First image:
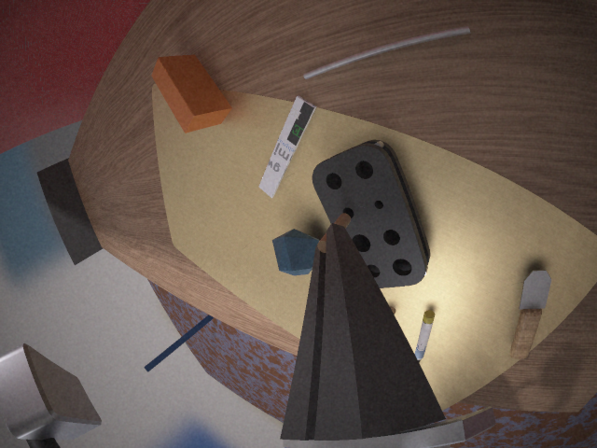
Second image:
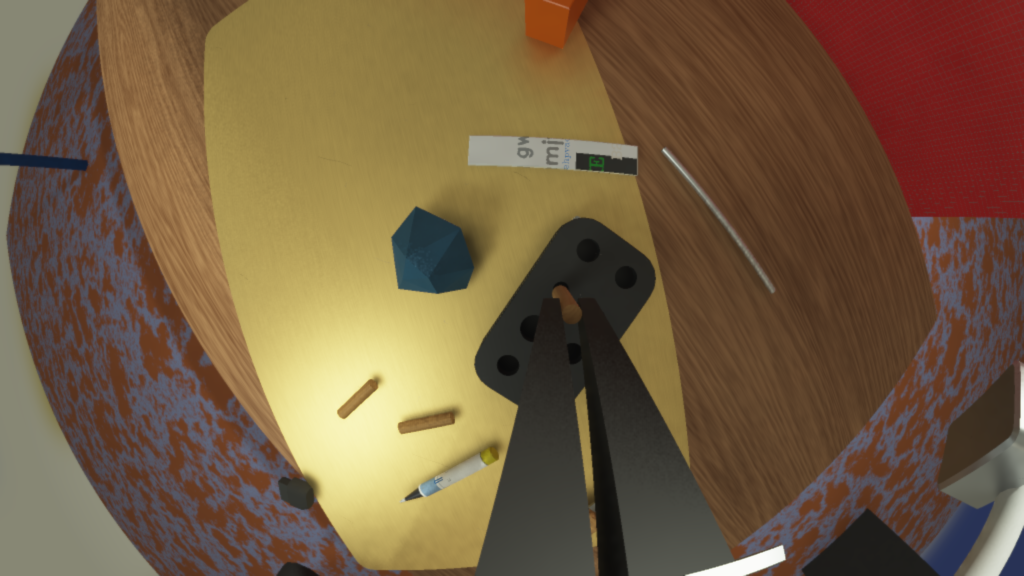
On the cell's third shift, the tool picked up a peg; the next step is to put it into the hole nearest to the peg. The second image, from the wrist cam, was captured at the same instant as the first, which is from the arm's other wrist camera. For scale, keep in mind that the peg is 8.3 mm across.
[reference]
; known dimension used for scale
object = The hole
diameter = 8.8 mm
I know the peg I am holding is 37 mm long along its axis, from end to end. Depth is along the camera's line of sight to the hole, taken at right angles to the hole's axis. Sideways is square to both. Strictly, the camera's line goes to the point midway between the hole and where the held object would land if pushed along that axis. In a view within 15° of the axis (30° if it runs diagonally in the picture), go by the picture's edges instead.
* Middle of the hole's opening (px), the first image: (348,213)
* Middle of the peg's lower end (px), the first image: (345,218)
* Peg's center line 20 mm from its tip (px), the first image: (334,232)
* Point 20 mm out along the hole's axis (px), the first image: (335,225)
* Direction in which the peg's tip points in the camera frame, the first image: [0.50, -0.46, 0.74]
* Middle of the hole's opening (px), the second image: (561,290)
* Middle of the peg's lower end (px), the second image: (560,293)
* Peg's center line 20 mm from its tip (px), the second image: (565,303)
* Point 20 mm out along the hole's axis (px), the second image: (564,295)
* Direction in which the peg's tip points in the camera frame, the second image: [0.00, -0.21, 0.98]
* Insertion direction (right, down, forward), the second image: [0.04, -0.13, 0.99]
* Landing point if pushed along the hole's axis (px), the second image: (559,292)
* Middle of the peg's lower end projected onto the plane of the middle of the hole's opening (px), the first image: (348,215)
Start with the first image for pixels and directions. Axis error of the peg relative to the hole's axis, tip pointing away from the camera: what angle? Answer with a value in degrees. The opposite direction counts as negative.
3.2
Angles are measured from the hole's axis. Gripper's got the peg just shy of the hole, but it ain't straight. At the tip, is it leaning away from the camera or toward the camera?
Away
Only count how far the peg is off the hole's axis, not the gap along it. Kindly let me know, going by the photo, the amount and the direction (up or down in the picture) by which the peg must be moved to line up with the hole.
Up, 1.2 mm
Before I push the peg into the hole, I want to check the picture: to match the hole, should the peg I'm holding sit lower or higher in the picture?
higher
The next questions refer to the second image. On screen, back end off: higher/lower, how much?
Lower, 4.9°
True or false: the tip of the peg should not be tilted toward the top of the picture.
True
